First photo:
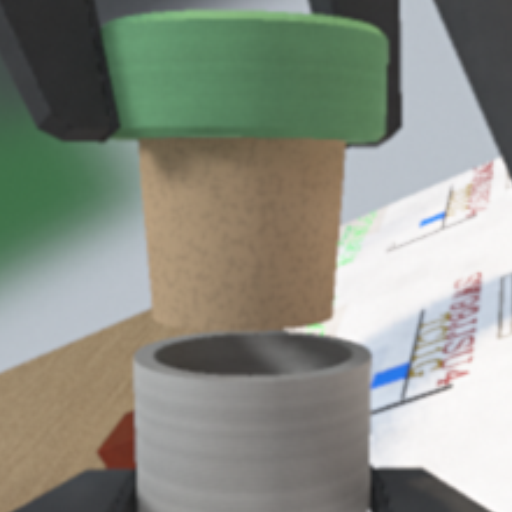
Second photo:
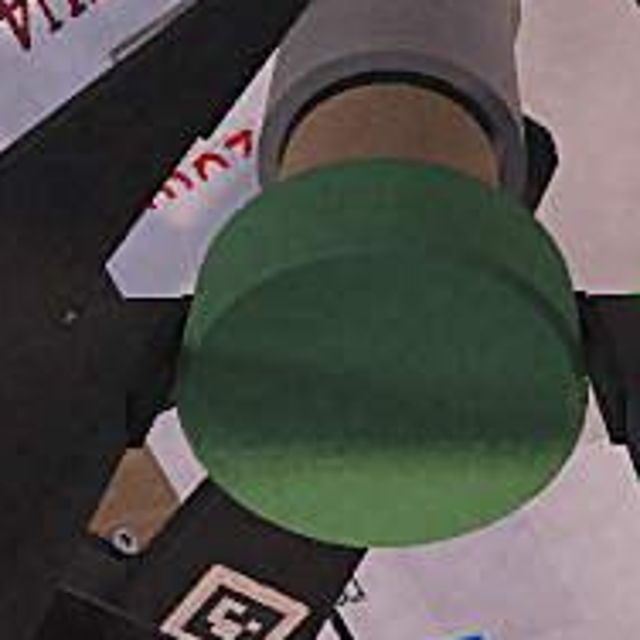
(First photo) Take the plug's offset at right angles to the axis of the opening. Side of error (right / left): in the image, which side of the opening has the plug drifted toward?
Left
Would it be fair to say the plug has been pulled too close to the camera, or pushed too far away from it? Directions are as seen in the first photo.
pushed
